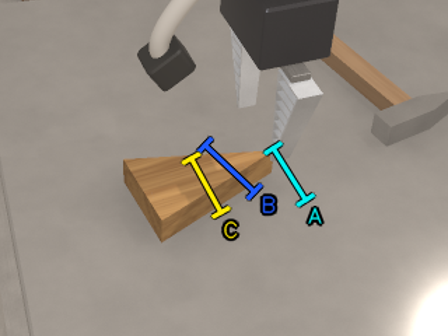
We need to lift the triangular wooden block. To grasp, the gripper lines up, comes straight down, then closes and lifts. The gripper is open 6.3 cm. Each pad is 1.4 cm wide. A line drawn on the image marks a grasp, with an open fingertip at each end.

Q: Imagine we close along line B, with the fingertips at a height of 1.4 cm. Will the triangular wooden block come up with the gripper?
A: Yes.
